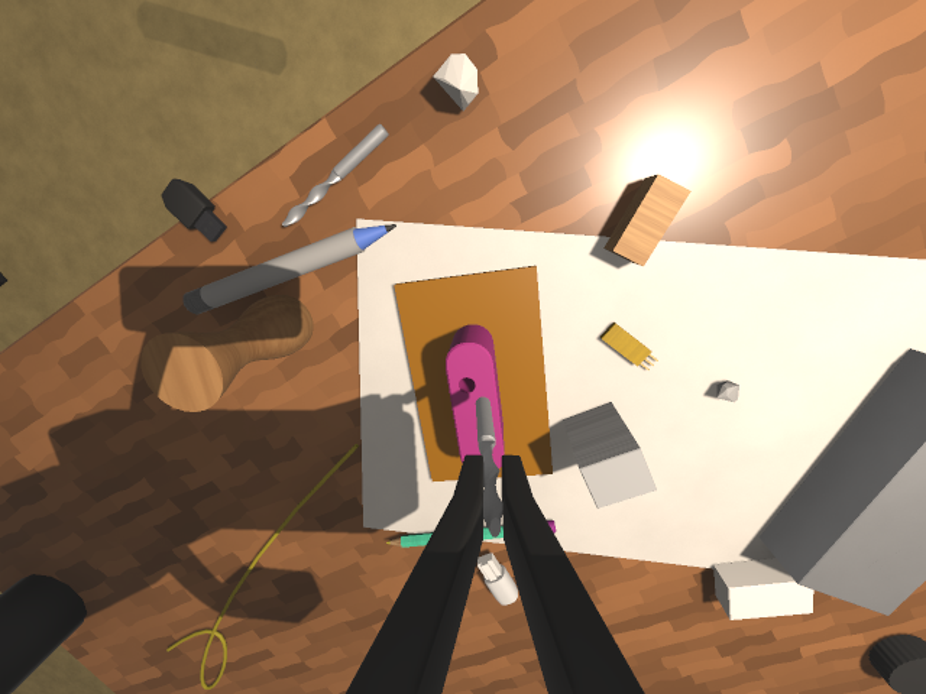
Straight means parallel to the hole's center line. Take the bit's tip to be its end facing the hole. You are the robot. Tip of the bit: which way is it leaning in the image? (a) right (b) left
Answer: b

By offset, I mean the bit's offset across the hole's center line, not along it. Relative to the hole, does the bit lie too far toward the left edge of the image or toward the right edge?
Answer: It lies too far toward the right edge.

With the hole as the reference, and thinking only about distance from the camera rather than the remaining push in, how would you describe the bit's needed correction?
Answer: Further from the camera
